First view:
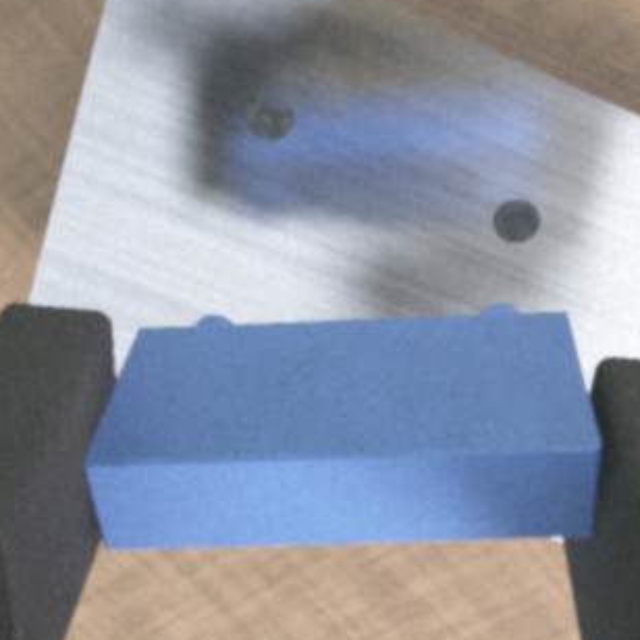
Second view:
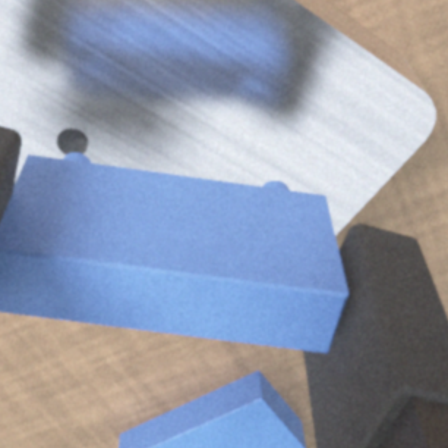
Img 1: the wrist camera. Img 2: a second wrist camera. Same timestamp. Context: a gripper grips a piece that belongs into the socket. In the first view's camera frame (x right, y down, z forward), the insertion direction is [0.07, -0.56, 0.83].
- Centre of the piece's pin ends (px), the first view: [357, 326]
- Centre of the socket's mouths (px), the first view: [395, 169]
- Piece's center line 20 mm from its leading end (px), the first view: [348, 423]
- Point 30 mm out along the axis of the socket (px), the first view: [378, 279]
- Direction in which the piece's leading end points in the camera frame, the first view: [0.02, -0.56, 0.83]
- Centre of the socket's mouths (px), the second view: [147, 184]
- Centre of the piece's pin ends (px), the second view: [176, 178]
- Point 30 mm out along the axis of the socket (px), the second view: [141, 282]
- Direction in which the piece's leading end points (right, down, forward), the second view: [0.02, -0.56, 0.83]
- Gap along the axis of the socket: 1.7 cm
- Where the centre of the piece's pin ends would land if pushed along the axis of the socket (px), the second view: [176, 130]
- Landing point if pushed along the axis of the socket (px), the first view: [368, 261]

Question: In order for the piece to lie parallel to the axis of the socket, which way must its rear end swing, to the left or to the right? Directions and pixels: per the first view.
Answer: Left

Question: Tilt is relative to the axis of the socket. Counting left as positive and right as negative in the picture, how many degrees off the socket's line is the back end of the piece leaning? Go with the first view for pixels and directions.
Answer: -3°

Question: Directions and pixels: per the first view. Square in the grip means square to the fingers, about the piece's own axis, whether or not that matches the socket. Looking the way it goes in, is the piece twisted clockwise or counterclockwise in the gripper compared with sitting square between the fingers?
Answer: It's twisted counterclockwise in the gripper.

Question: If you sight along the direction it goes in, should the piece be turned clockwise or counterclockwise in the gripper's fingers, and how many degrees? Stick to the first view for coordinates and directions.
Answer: Clockwise, 8 degrees

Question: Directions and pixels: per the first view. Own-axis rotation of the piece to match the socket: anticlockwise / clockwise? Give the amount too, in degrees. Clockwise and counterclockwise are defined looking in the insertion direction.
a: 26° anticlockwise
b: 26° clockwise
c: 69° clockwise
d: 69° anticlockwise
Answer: b

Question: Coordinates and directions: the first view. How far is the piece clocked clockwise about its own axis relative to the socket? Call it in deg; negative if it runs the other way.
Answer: -26

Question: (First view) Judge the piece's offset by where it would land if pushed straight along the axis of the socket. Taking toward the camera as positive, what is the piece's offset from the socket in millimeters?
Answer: -13 mm

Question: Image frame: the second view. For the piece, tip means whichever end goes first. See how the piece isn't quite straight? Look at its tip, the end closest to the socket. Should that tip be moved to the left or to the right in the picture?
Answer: Left
